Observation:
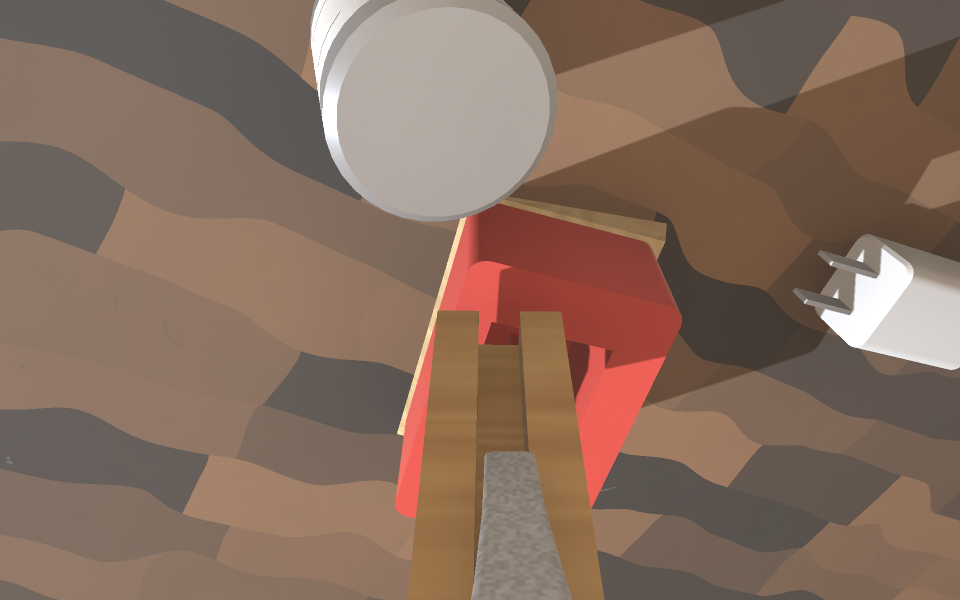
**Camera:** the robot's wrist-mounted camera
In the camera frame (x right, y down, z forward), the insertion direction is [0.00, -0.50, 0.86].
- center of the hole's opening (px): [533, 385]
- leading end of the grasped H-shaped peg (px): [498, 358]
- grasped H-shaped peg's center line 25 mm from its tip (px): [499, 439]
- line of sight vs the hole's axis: 37.1°
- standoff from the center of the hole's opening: 8.8 mm
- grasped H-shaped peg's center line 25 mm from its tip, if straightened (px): [501, 435]
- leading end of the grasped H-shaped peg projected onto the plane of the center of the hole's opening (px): [497, 335]
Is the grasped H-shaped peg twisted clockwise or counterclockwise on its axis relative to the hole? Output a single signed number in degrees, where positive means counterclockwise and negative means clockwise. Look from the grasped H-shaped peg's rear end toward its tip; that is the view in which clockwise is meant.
15.4
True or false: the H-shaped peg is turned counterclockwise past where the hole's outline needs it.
True
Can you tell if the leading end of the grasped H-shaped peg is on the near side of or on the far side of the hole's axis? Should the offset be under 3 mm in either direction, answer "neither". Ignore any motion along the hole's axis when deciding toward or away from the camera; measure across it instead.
near side
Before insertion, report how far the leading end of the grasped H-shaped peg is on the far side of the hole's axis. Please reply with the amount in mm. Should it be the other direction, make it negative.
-14.6
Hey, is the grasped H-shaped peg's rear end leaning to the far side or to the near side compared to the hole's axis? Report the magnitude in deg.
far side, 1.7°
